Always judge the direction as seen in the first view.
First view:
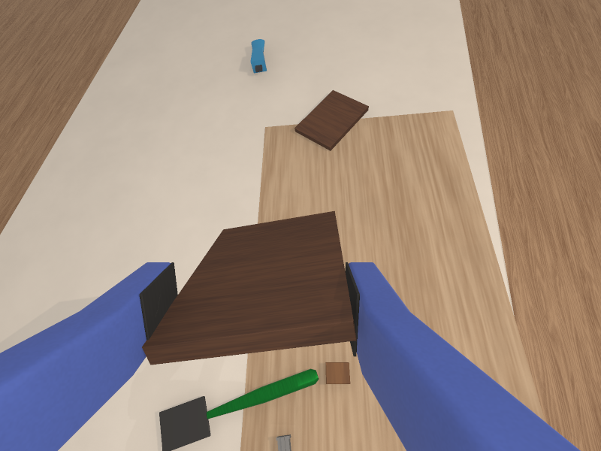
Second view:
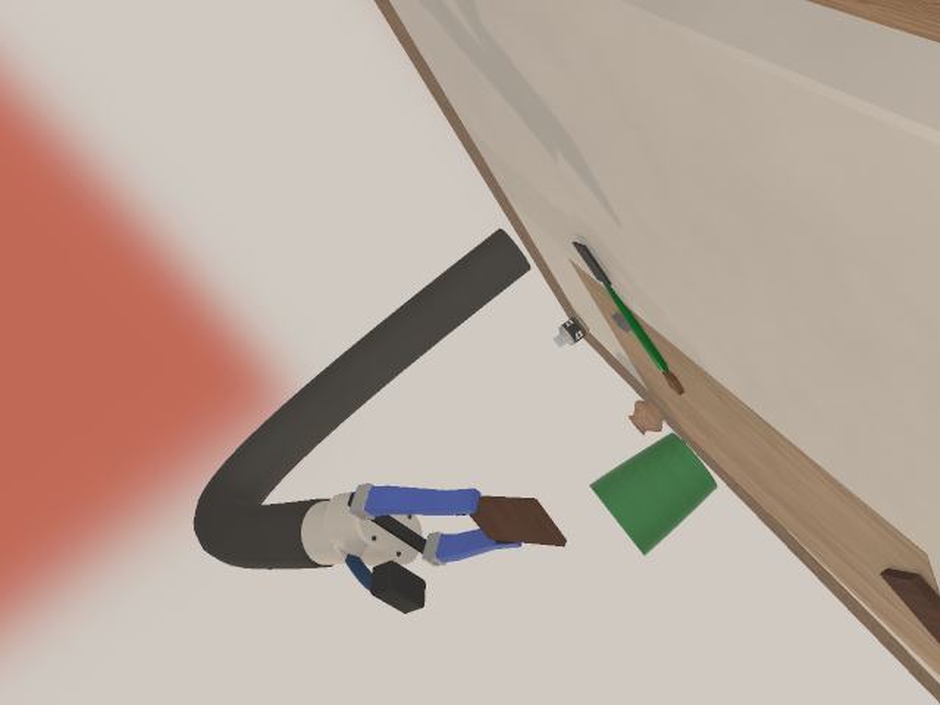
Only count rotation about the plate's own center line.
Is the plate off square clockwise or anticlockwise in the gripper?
Anticlockwise
